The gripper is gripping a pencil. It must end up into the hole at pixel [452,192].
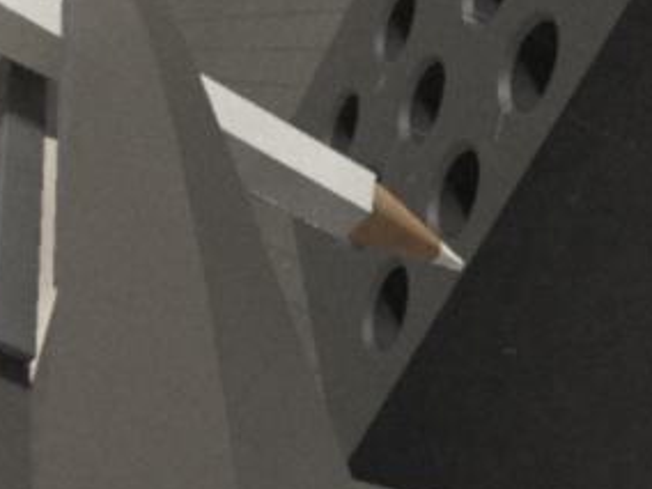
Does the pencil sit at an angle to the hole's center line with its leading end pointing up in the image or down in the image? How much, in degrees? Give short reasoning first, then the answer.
Leading end at (460, 265)
50 mm back along its center line: (131, 80)
If it were straight, that would be at (62, 152)
The difference has a component of 88.0 px up in the image
At about 9.12 px/mm, that's 88.0 / 9.12 = 9.6 mm
Its tail end leans asin(9.6 / 50) = 11° that way, so its leading end points down in the image
Answer: down, 11°
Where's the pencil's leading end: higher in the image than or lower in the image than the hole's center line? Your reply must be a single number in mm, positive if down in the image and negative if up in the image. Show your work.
Leading end at (460, 265), hole at (452, 192)
Gap along the axis ≈ 0.3 mm
Pushed straight in, it lands at (462, 266)
Its miss has a component of 68.6 px down in the image
Scale that way ≈ 8.25 px/mm
Offset = 68.6 / 8.25 = 8.3 mm
Answer: 8.3
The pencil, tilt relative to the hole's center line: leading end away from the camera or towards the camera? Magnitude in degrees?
away, 15°
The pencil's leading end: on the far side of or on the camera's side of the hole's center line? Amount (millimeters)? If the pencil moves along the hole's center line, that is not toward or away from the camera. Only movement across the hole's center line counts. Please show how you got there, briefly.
Leading end at (460, 265), hole at (452, 192)
Gap along the axis ≈ 0.3 mm
Pushed straight in, it lands at (462, 266)
Its miss has a component of 27.9 px towards the camera
Scale that way ≈ 3.64 px/mm
Offset = 27.9 / 3.64 = 7.7 mm
Answer: camera's side, 7.7 mm
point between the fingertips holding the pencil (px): (55, 22)
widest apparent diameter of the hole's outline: 92 px
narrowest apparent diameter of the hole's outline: 40 px
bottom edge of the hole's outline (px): (441, 236)
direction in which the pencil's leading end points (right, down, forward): [0.80, 0.47, 0.37]
